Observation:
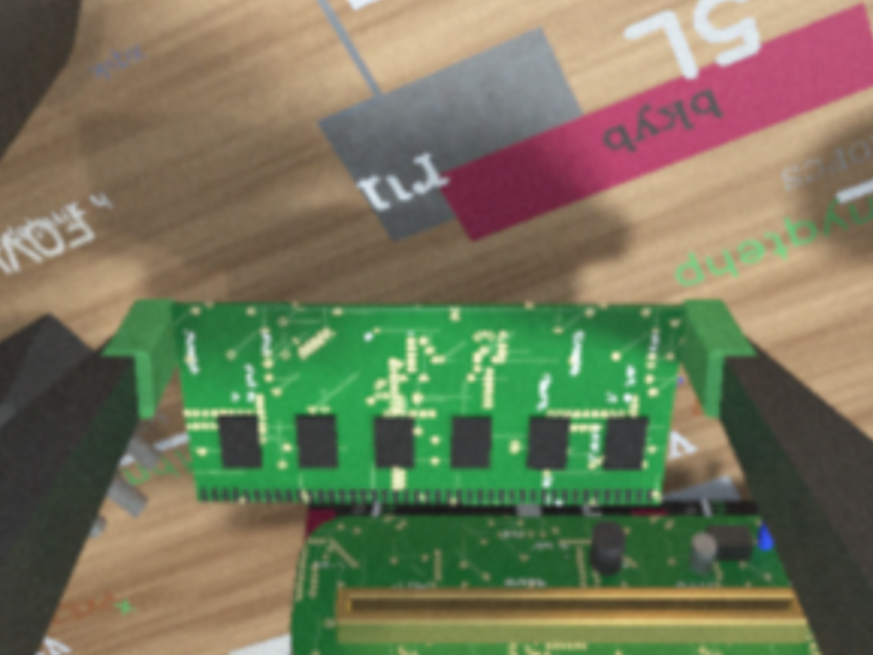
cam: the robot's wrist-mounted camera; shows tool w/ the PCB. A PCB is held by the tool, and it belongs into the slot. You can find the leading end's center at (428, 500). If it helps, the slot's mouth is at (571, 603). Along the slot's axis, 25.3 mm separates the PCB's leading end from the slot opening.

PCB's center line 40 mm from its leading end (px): (429, 335)
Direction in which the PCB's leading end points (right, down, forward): [0.00, 0.90, 0.44]
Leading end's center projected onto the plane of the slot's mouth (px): (428, 584)
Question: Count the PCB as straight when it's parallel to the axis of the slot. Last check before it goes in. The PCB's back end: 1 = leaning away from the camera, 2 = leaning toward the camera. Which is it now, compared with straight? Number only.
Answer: 1
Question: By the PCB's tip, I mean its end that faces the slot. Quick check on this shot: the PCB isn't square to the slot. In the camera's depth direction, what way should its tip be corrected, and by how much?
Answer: Away from the camera, 3°
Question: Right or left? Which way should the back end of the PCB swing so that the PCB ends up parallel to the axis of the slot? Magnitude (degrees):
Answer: 0°
